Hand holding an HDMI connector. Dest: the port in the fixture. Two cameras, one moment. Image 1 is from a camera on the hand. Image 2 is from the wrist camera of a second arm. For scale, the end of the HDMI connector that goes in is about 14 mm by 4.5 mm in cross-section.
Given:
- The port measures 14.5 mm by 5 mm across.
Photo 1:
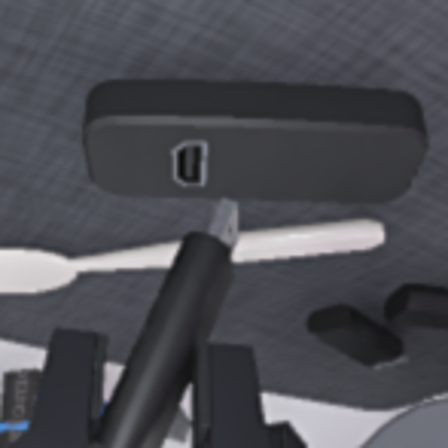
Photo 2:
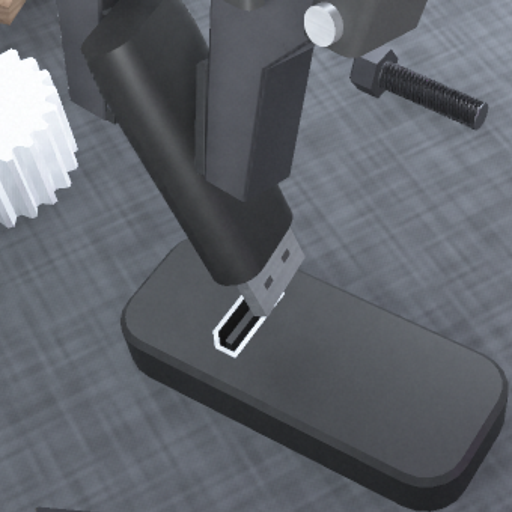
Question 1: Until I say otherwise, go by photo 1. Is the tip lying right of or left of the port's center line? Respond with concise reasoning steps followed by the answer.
Tip at (227, 217), port at (189, 164)
Gap along the axis ≈ 12.6 mm
Pushed straight in, it lands at (227, 163)
Its miss has a component of 37.6 px right
Scale that way ≈ 4.94 px/mm
Offset = 37.6 / 4.94 = 7.6 mm
=> right
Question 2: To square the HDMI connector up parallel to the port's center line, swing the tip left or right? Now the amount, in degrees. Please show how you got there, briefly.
Tip at (227, 217)
30 mm back along its center line: (167, 354)
If it were straight, that would be at (226, 365)
The difference has a component of 59.2 px left
At about 5.65 px/mm, that's 59.2 / 5.65 = 10.5 mm
Its rear end leans asin(10.5 / 30) = 20° that way, so its tip points right
=> left, 20°
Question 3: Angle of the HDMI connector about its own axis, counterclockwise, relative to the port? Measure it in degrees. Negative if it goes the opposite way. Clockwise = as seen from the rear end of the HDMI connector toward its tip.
7
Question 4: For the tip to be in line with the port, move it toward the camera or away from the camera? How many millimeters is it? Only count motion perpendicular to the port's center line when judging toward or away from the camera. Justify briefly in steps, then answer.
Photo 1: tip at (227, 217), port at (189, 164)
Photo 2: tip at (276, 286), port at (245, 317)
Let g be the gap along the axis, d the offset away from photo 1's camera, and s the offset to the right in photo 1
s ≈ 7.6 mm
In photo 1 it looks 9.9 mm out along the axis: 0.83 g + 0.55 d - 0.02 s = 9.9
In photo 2 it looks 3.9 mm out along the axis: 0.6 g - 0.6 d - 0.54 s = 3.9
Solving: g = 12.6 mm, d = -0.7 mm
=> away, 0.7 mm
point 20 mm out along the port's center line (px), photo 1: (187, 252)
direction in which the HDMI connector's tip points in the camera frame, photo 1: [0.40, -0.84, 0.37]
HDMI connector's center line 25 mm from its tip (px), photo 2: (210, 168)
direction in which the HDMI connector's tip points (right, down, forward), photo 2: [0.33, 0.60, 0.73]
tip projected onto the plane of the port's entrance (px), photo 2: (283, 330)
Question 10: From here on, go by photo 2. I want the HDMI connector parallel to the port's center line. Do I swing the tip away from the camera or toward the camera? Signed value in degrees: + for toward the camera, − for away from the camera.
-14
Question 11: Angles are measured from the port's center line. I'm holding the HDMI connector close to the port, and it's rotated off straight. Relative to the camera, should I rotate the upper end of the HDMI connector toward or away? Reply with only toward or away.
toward
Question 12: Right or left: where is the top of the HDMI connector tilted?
left
